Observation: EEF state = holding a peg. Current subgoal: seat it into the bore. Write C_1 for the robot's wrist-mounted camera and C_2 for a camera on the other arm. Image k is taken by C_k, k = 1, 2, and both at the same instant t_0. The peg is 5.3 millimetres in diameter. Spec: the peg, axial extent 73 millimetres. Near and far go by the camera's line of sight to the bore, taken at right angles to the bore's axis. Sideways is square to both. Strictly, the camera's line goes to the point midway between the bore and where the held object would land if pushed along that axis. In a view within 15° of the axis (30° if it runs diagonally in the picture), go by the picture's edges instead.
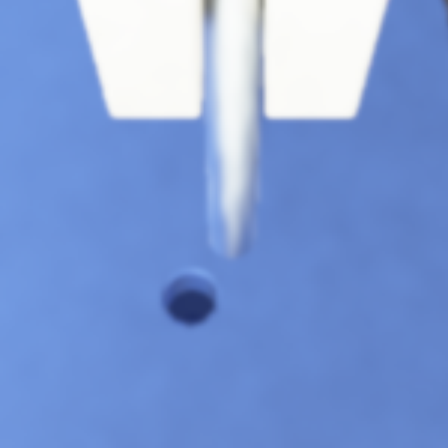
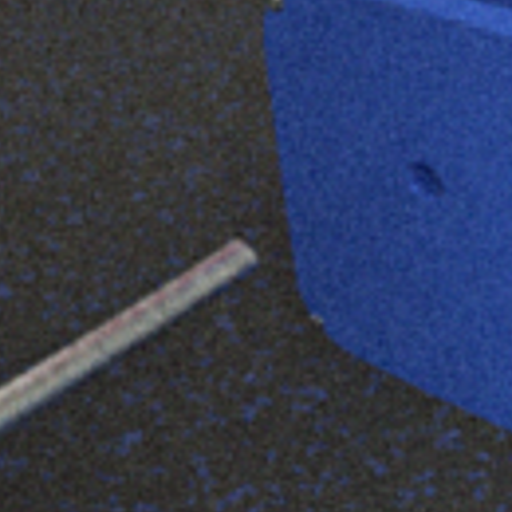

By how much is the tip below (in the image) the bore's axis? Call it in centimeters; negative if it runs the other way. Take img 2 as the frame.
-0.70

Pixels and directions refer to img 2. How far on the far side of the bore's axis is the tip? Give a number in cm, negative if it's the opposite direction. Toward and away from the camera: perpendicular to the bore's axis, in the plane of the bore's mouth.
+0.05
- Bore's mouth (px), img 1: [190, 297]
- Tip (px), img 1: [232, 235]
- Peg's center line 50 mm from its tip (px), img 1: [233, 37]
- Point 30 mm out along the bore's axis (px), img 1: [185, 215]
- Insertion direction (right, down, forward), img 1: [-0.02, 0.49, 0.87]
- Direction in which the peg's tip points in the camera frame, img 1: [-0.02, 0.49, 0.87]
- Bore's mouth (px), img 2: [424, 181]
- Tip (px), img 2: [244, 255]
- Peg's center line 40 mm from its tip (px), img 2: [22, 399]
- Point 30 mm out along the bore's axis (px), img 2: [303, 272]
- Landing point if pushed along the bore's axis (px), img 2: [397, 150]
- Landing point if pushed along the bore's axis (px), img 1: [232, 331]
